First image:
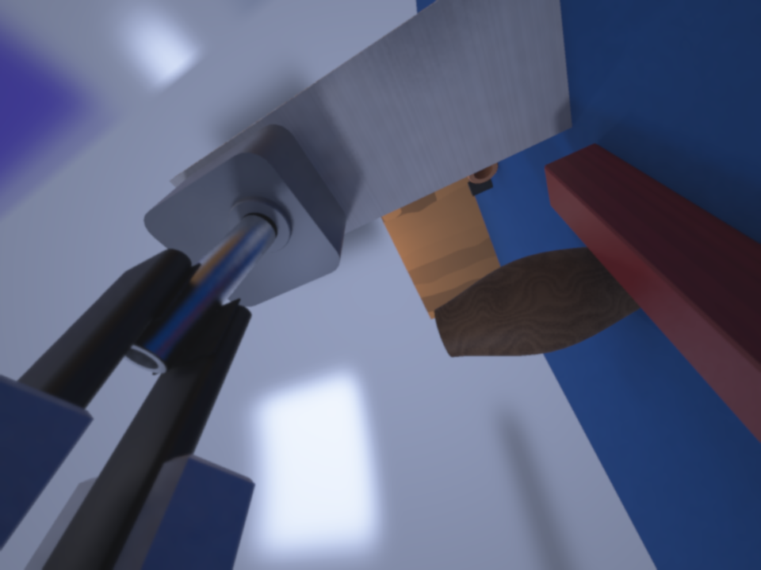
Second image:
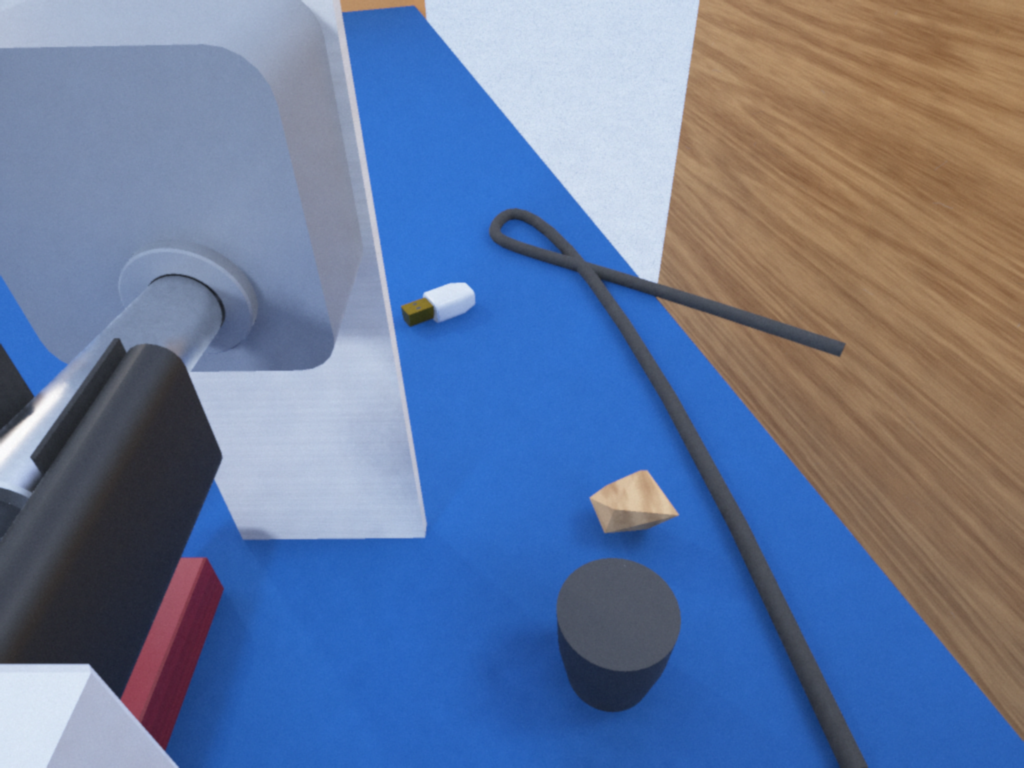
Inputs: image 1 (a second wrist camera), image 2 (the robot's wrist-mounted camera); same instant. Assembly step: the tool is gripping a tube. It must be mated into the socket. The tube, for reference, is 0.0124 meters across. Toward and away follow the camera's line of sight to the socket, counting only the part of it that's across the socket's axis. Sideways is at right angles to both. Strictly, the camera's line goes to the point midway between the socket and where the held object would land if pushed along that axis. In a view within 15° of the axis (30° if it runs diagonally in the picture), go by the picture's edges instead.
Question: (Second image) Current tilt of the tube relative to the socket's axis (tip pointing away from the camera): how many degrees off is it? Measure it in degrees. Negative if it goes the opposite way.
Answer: 11.9
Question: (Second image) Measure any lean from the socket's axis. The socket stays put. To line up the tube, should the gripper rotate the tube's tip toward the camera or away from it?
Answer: Rotate the tip 11.9° toward the camera.
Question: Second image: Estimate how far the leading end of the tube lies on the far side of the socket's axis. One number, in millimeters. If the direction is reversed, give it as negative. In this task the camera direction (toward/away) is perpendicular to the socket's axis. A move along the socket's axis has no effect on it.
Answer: 0.1
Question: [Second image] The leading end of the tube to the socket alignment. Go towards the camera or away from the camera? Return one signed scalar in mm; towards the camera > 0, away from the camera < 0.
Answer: 0.1
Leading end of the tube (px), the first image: (258, 231)
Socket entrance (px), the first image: (259, 228)
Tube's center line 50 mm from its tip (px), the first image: (149, 348)
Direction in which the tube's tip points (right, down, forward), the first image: [0.21, -0.67, 0.71]
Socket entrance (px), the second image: (186, 305)
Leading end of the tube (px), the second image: (182, 311)
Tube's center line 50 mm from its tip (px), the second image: (12, 513)
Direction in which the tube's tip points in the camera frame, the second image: [-0.08, -0.50, 0.86]
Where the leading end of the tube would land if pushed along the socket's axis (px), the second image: (185, 306)
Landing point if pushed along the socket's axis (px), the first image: (259, 228)
